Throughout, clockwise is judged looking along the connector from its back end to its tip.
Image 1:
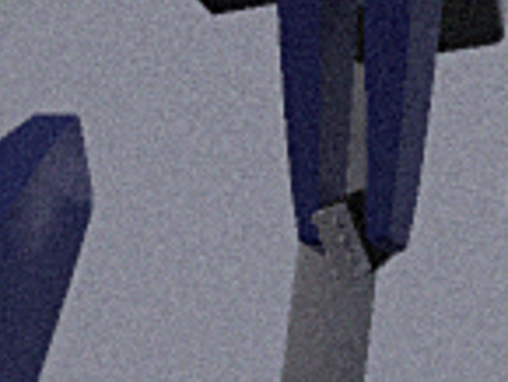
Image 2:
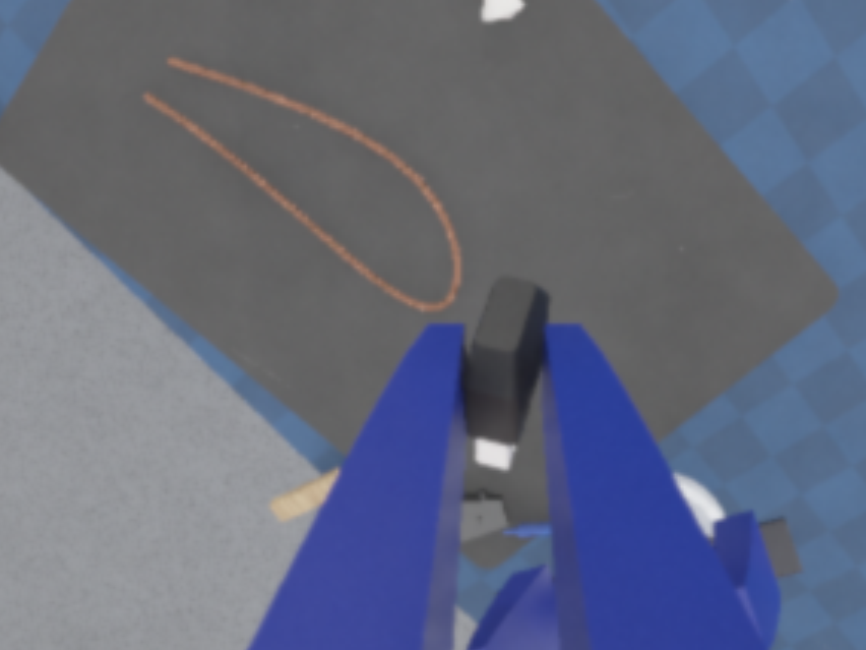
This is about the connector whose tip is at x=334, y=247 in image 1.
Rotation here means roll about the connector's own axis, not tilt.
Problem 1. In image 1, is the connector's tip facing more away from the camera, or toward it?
Toward

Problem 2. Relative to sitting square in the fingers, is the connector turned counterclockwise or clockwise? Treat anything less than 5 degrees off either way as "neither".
Clockwise

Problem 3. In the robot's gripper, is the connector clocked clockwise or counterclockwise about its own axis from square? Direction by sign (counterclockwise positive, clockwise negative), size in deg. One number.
-15.6
